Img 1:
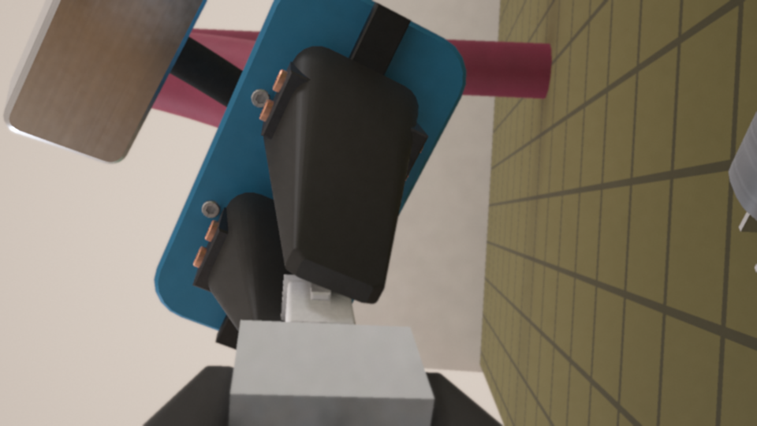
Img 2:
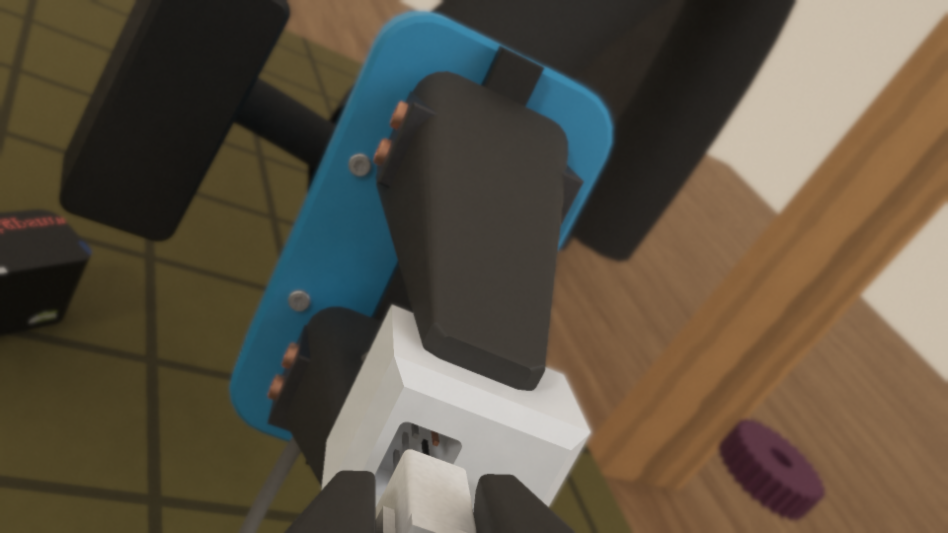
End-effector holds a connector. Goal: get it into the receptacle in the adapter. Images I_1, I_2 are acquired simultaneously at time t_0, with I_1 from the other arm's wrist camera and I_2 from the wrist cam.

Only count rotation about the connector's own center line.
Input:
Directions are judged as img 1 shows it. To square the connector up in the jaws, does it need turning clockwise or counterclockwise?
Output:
clockwise
